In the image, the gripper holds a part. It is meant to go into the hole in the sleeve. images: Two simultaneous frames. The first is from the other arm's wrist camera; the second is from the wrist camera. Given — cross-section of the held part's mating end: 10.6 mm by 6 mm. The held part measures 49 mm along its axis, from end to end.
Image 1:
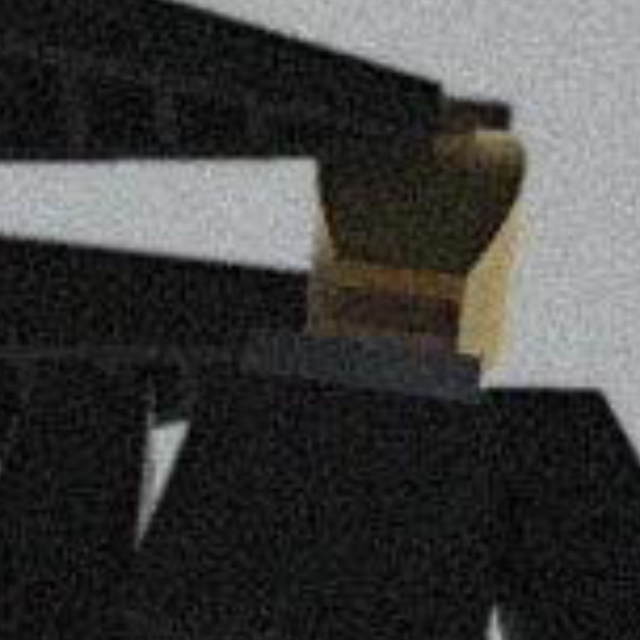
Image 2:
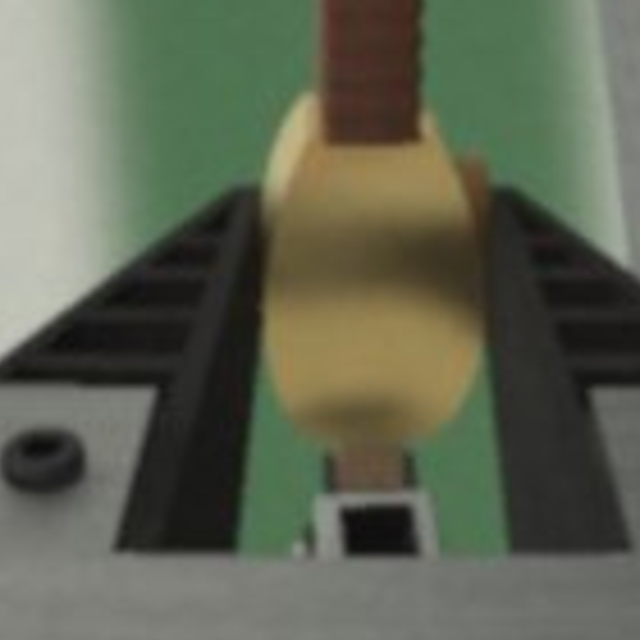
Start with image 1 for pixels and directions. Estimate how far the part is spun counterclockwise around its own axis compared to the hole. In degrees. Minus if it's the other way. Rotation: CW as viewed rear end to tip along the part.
0.3
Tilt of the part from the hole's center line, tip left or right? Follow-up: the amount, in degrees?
0.3 deg left
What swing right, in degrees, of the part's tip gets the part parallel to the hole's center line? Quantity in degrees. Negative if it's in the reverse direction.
0.3
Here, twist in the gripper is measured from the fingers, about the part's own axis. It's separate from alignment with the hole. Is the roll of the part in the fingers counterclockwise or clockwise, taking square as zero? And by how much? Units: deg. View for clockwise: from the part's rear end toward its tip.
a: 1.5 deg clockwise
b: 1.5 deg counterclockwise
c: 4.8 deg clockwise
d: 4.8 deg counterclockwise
d
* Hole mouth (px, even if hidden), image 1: [361, 406]
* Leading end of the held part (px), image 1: [389, 358]
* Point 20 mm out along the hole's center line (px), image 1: [389, 276]
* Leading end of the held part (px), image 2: [367, 461]
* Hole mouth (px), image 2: [380, 539]
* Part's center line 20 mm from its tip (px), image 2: [366, 281]
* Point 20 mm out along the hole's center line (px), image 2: [382, 371]
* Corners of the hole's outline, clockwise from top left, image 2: [340, 506], [410, 503], [423, 574], [347, 578]
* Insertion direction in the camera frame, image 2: [-0.01, 0.91, 0.42]
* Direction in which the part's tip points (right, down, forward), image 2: [0.00, 0.91, 0.42]
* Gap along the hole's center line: 9 mm
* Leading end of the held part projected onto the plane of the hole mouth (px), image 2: [366, 532]
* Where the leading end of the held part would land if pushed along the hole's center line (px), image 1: [377, 422]
